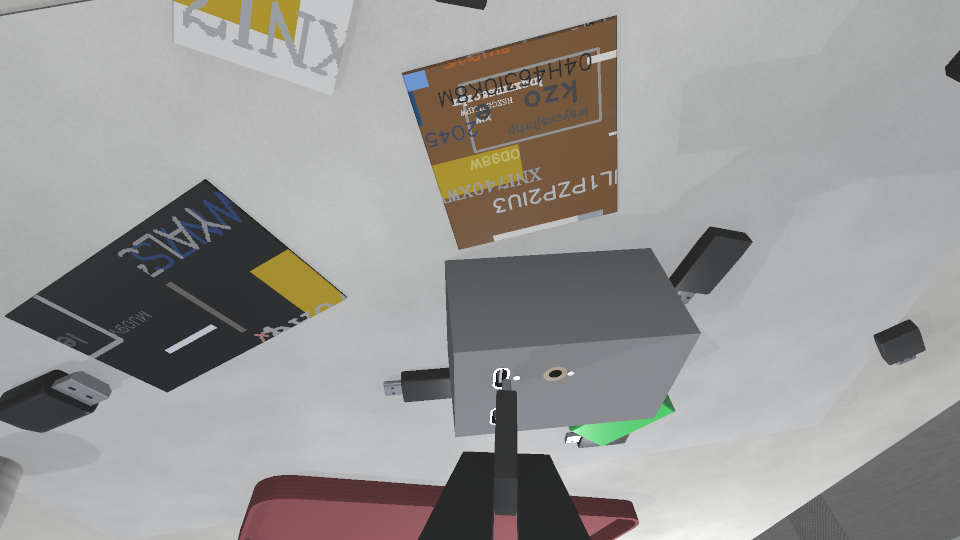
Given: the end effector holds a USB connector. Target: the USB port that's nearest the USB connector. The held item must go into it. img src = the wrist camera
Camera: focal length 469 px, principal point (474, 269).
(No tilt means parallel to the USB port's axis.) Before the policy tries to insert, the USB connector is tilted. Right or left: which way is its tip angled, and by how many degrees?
Right, 8 degrees
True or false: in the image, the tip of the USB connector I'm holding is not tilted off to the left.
True
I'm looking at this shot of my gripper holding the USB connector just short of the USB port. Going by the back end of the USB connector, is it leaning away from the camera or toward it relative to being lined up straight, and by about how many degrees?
Toward the camera, 11°
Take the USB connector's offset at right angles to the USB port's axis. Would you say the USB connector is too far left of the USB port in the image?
No
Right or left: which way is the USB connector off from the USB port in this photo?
It's off to the right.
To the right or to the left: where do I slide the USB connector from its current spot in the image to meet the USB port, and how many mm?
To the left, 1.0 mm
